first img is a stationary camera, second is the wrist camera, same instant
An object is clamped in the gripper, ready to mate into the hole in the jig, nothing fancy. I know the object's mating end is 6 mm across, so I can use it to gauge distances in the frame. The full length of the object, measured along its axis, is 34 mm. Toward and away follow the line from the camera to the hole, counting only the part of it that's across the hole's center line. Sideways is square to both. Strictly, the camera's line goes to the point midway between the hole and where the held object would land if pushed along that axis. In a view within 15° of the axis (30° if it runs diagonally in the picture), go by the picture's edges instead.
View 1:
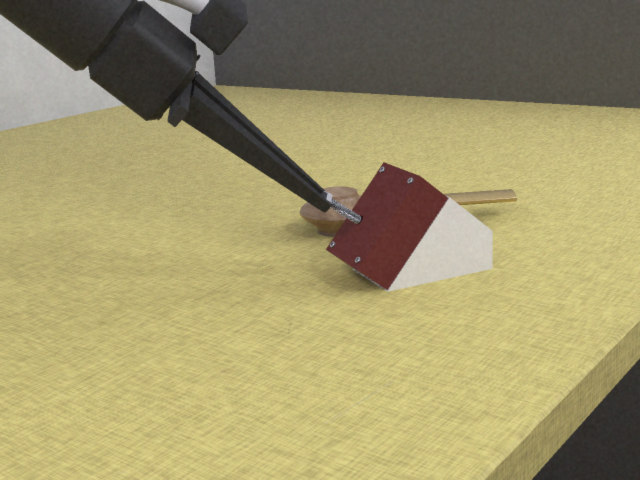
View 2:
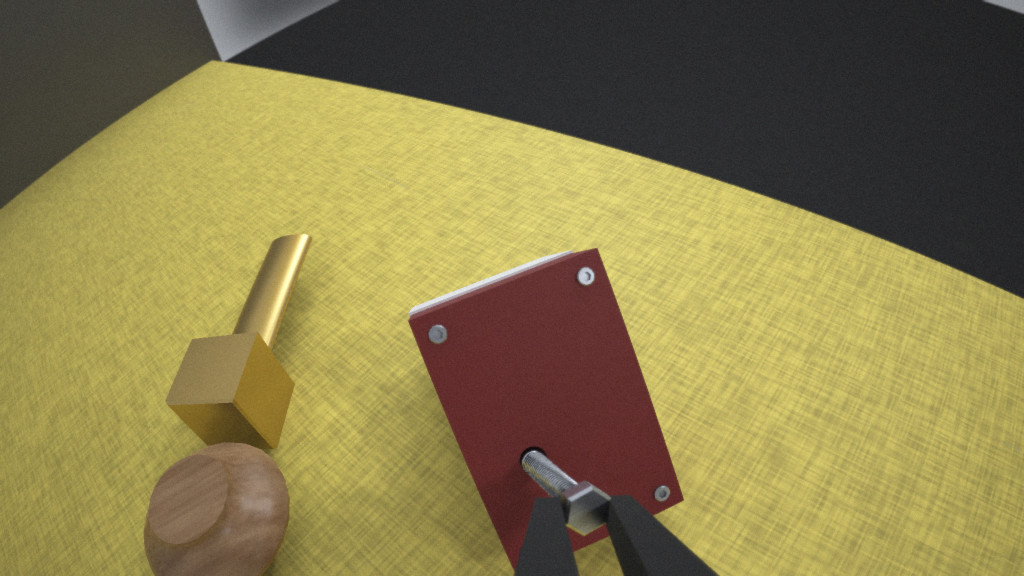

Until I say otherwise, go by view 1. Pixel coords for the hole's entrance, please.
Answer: (359, 219)
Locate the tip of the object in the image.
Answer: (358, 219)
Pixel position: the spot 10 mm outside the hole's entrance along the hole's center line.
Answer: (348, 212)
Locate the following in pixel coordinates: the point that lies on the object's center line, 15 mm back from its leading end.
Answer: (342, 210)
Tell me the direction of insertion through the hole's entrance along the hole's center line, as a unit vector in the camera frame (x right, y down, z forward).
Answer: [0.73, 0.49, 0.48]
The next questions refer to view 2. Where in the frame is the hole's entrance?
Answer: (533, 459)
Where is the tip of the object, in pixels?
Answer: (532, 461)
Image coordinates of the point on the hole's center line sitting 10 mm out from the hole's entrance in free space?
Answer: (541, 472)
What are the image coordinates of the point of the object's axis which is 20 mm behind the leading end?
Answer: (562, 488)
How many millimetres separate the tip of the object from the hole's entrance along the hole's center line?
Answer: 0.6 mm
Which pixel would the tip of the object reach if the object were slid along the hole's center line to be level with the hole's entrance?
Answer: (532, 461)
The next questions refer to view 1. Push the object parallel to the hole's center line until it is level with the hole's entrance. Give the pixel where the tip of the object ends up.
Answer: (358, 220)
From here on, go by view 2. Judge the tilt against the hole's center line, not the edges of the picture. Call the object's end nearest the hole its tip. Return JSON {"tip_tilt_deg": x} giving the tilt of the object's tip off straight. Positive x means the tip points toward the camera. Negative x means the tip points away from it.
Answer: {"tip_tilt_deg": 5}
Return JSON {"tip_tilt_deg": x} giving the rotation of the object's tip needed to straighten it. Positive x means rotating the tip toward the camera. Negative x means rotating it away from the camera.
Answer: {"tip_tilt_deg": -5}
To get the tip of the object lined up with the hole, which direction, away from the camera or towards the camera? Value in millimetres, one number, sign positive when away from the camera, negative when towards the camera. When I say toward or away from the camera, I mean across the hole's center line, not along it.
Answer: -0.2
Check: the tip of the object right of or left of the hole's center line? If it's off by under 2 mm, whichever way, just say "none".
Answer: none
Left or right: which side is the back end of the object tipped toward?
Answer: Right
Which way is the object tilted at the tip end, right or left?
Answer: Left
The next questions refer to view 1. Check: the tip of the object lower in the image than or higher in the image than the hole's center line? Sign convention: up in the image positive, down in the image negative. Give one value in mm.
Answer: -0.3
